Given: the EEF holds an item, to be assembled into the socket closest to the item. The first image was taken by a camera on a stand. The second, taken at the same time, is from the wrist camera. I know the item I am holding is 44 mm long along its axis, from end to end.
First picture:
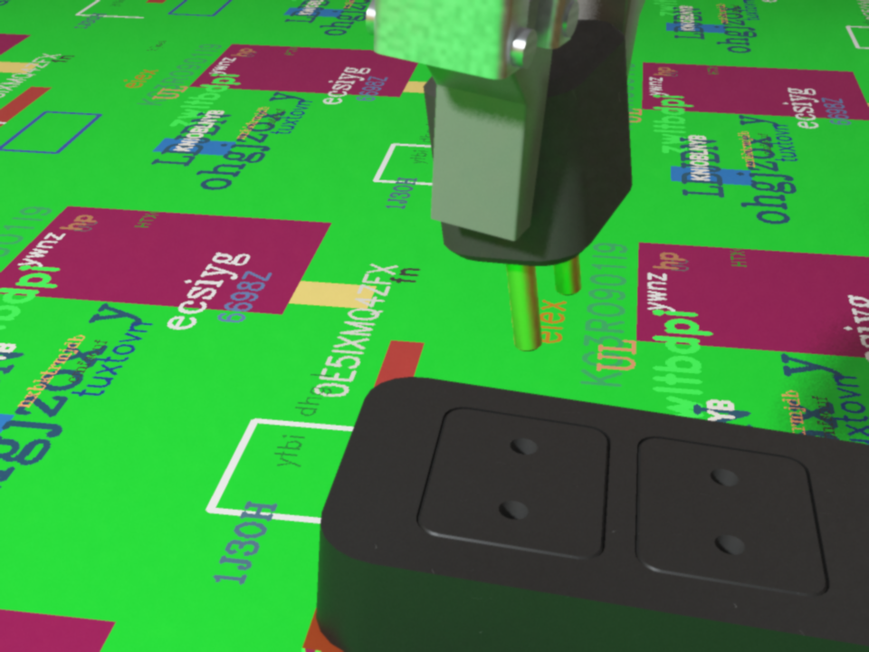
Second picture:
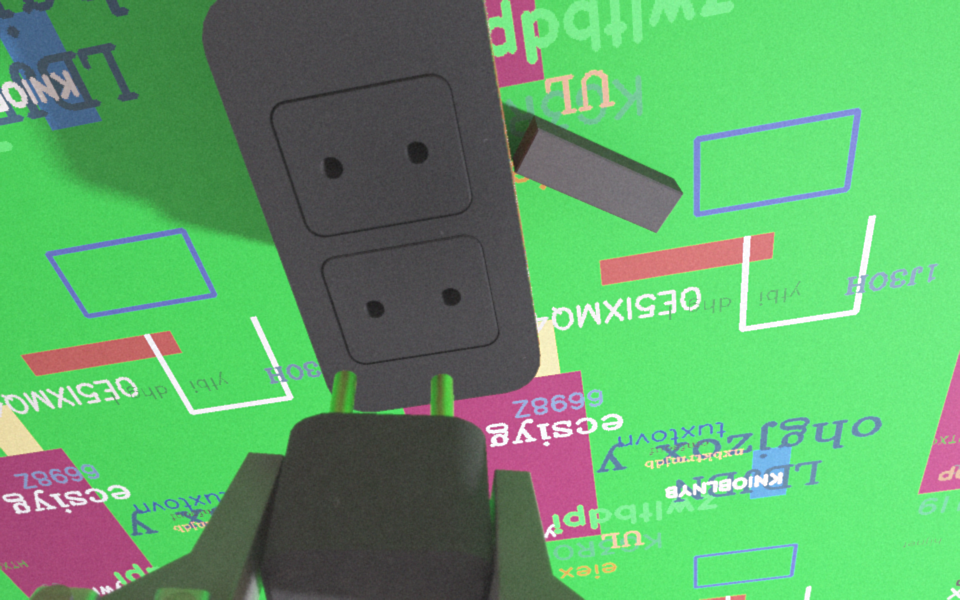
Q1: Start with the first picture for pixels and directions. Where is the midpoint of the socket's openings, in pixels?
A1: (518, 477)
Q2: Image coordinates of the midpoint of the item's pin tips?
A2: (549, 317)
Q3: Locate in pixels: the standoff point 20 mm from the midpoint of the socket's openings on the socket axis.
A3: (532, 380)
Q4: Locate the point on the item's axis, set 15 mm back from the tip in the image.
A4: (542, 233)
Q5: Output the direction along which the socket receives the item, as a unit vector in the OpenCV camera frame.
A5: [-0.08, 0.86, 0.50]
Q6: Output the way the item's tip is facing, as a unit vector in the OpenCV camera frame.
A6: [0.12, 0.87, 0.47]
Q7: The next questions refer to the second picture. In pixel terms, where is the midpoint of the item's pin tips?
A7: (394, 377)
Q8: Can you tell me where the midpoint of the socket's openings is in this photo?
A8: (412, 303)
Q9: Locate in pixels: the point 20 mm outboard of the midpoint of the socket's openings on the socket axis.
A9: (404, 349)
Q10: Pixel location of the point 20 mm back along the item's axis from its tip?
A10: (388, 462)
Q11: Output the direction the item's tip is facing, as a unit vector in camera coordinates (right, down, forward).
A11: [-0.05, -0.65, 0.76]
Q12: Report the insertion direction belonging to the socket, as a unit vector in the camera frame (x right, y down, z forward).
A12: [0.00, -0.49, 0.87]
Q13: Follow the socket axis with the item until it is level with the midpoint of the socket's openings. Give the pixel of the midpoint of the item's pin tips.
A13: (408, 299)
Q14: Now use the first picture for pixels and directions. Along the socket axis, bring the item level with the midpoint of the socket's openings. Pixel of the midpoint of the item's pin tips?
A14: (526, 476)
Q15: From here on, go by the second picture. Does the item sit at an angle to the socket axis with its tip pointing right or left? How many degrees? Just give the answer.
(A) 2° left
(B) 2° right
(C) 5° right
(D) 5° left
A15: D
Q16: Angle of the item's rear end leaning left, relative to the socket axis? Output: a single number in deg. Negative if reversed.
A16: -5
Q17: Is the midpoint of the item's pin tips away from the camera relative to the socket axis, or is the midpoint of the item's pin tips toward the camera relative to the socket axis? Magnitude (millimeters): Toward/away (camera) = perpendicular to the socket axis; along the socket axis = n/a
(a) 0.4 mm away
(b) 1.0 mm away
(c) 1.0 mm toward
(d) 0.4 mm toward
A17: c
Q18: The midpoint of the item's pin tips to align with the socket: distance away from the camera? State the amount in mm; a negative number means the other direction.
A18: 1.0
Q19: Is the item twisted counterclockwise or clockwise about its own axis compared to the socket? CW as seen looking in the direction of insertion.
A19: Clockwise
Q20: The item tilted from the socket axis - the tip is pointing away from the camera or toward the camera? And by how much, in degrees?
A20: 11° toward
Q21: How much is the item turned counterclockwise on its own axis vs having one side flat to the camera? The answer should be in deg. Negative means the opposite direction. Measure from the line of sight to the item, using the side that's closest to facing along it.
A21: 2
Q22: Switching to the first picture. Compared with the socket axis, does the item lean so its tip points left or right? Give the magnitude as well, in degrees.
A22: 12° right
